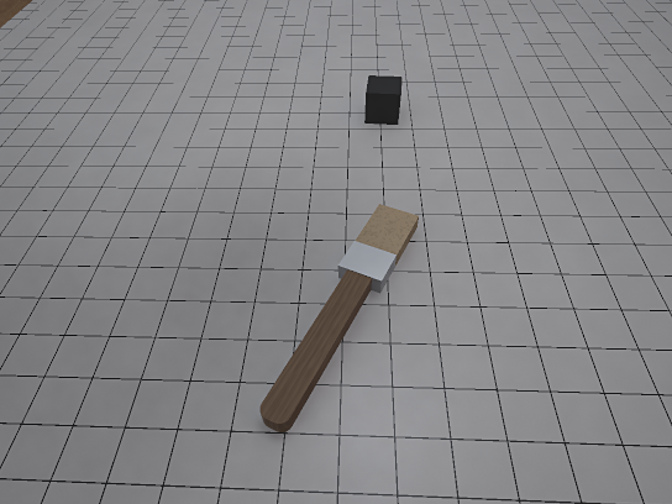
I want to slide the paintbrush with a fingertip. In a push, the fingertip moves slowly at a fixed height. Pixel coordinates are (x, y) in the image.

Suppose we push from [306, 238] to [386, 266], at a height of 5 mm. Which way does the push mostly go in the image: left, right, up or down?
right

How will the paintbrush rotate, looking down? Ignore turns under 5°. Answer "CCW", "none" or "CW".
CW
